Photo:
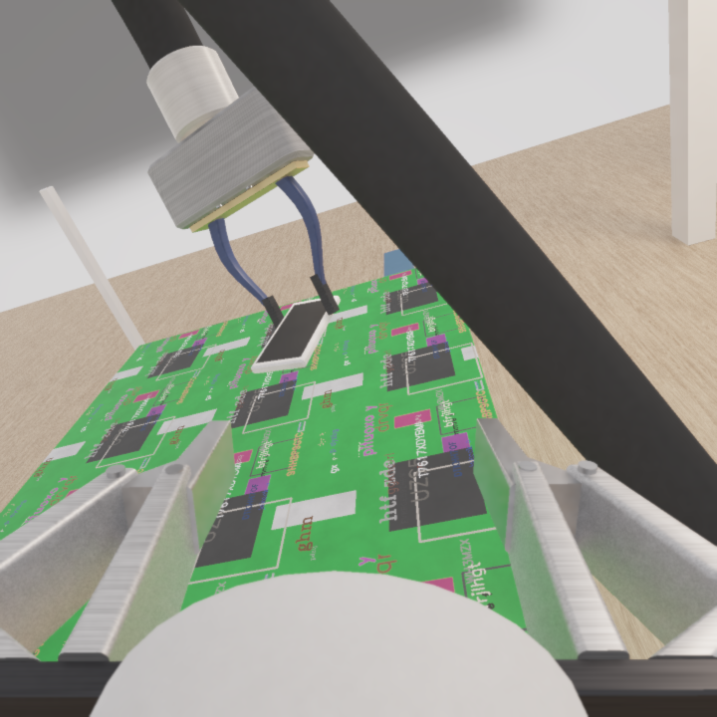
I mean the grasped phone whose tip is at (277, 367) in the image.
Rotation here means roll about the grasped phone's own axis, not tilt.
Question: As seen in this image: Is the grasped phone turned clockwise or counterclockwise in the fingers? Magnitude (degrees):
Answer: Clockwise, 13°

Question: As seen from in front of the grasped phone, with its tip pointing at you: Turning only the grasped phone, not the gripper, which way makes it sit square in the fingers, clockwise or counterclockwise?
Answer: Counterclockwise
